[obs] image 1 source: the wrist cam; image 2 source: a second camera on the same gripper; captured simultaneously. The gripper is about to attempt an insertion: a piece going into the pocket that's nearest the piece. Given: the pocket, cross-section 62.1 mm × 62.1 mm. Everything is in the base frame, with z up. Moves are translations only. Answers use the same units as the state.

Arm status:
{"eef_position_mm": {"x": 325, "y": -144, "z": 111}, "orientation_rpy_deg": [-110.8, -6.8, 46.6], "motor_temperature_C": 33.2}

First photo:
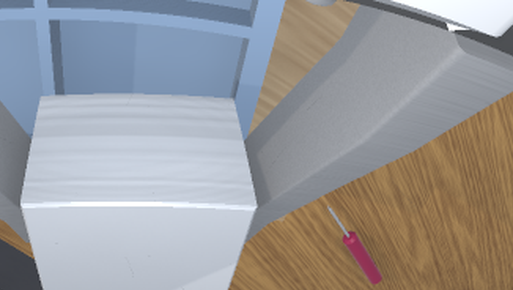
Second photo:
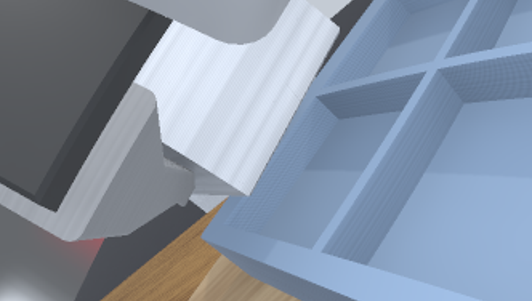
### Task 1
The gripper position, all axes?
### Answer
{"x": 325, "y": -144, "z": 111}
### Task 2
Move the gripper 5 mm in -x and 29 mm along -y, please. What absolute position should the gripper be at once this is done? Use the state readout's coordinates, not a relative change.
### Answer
{"x": 320, "y": -173, "z": 111}
